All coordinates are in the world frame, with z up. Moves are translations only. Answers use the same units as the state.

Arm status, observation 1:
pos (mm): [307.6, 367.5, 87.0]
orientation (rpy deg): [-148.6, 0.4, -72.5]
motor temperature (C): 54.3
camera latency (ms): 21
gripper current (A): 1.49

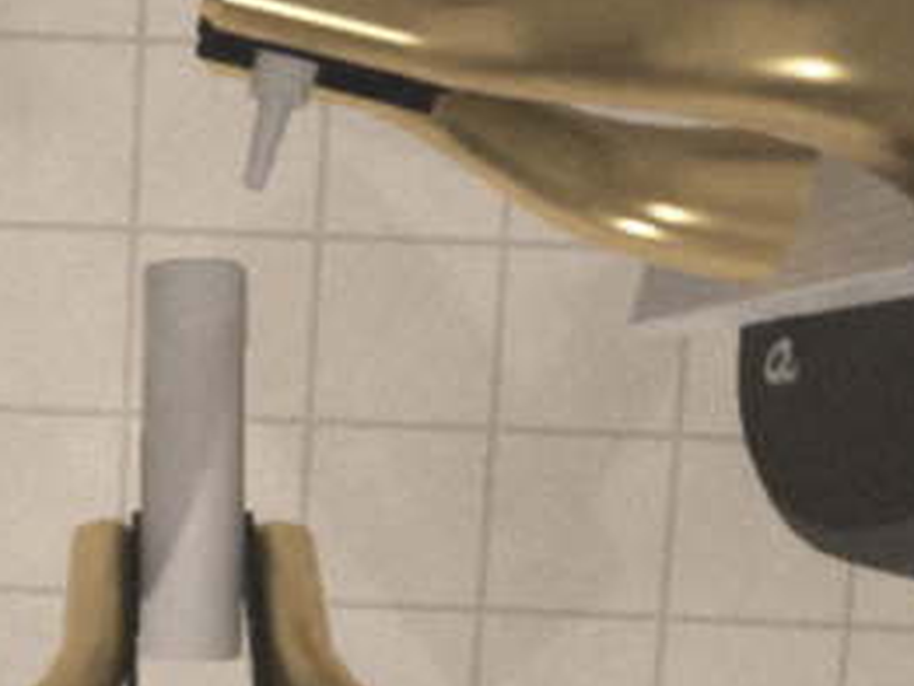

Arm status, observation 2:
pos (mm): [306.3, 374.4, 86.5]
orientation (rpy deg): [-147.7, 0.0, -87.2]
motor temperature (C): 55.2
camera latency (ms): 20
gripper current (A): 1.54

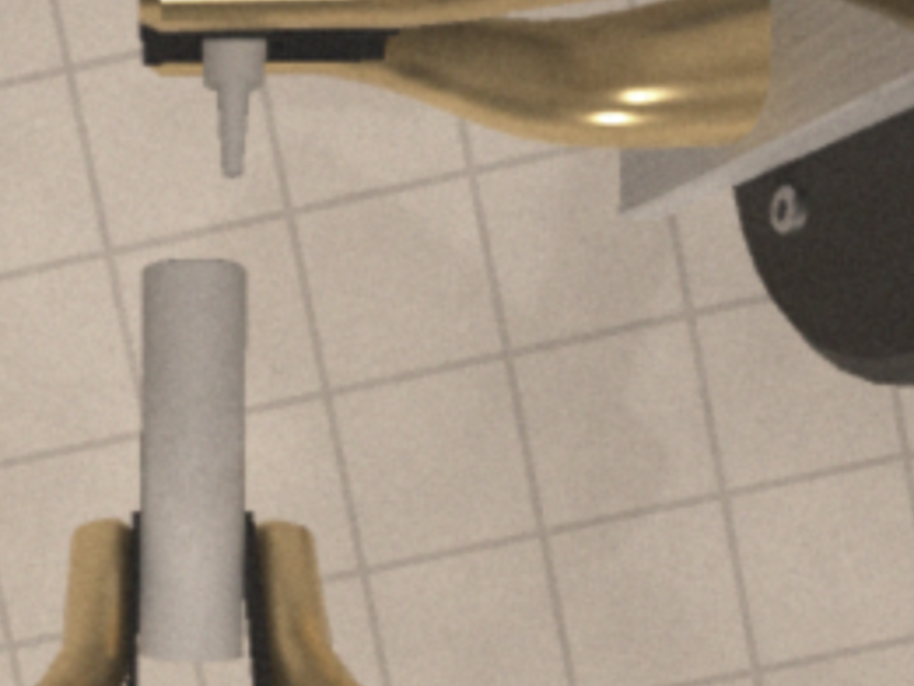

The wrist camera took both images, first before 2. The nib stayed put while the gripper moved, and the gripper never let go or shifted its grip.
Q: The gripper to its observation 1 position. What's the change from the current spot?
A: [1.3, -6.9, 0.5]
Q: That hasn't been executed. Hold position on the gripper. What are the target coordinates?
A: [306.3, 374.4, 86.5]
